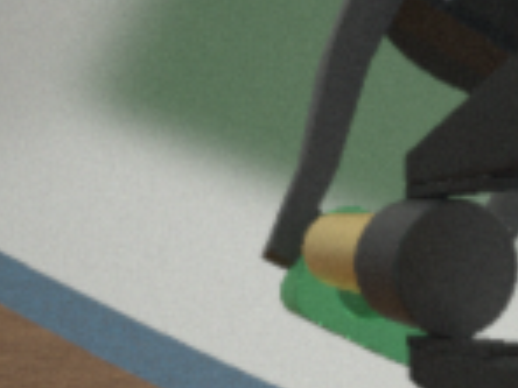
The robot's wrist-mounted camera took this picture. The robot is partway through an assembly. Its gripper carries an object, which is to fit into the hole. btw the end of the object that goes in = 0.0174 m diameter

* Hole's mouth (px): (372, 283)
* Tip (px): (338, 249)
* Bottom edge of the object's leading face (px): (337, 285)
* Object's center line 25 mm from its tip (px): (378, 256)
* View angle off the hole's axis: 15°
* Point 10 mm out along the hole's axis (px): (382, 284)
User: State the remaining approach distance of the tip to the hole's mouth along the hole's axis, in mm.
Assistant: Unclear from nearly end-on: roughly 0 to 19 mm. A side view would settle it.
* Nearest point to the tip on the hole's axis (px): (388, 284)
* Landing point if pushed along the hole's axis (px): (325, 250)
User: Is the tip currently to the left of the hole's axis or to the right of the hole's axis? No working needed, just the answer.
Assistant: Left
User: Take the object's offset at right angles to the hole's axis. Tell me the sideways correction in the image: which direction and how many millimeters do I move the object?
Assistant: Right, 12 mm
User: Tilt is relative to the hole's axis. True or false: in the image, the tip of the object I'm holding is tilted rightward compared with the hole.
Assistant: False
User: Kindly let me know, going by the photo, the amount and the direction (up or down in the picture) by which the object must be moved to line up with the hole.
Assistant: Down, 8 mm
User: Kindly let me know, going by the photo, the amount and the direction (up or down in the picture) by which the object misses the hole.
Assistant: Up, 8 mm
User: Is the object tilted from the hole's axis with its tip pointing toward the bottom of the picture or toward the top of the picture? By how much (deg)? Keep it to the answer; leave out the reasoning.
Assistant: 5° up
